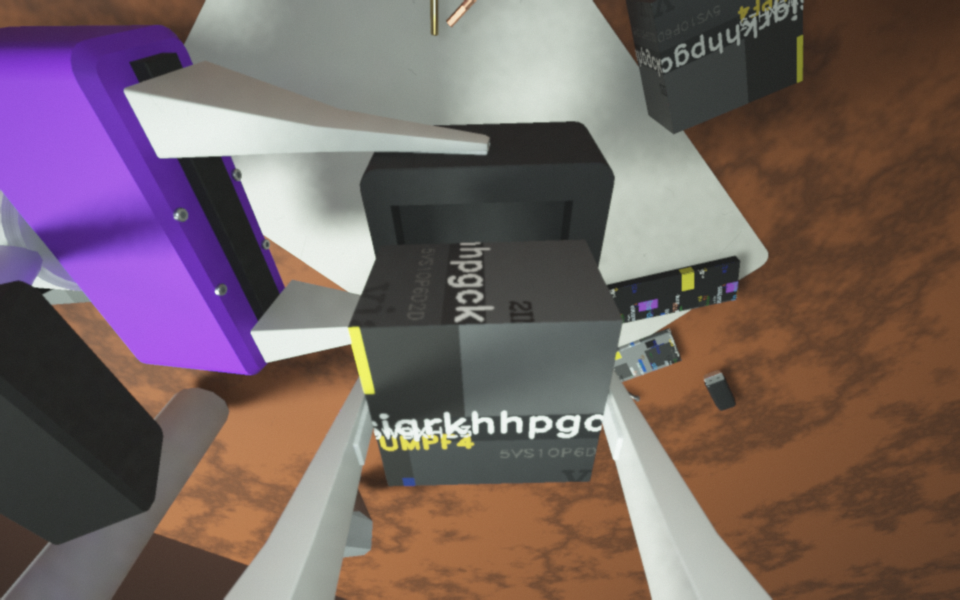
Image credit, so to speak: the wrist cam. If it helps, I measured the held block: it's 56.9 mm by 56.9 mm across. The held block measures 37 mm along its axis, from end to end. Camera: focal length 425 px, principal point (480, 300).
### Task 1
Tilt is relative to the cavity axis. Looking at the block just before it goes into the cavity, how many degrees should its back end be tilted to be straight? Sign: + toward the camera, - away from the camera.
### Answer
-5.7°
